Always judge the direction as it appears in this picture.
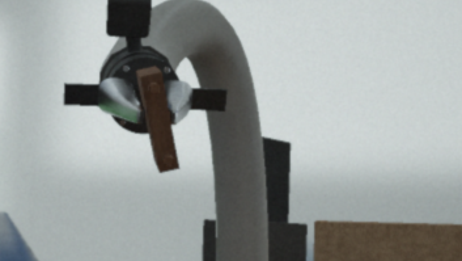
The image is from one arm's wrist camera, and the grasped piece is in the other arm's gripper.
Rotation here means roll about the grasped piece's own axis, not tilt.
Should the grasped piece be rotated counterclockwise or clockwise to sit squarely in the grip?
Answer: clockwise
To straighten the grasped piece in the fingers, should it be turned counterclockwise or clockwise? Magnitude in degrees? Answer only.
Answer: clockwise, 15.4°
